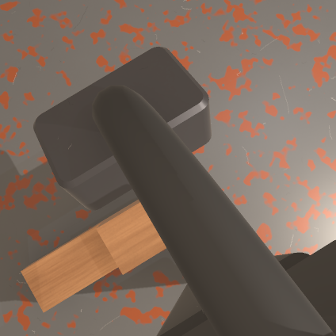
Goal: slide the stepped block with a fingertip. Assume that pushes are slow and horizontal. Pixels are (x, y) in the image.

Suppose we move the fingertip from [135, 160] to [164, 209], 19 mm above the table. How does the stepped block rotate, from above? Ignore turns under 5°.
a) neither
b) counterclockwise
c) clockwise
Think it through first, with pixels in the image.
In the image, it goes mostly down.
The center of mass is at [121, 238].
The push's line passes right of the center of mass.
Pushing down, right of the center of mass, turns it clockwise.
Answer: c
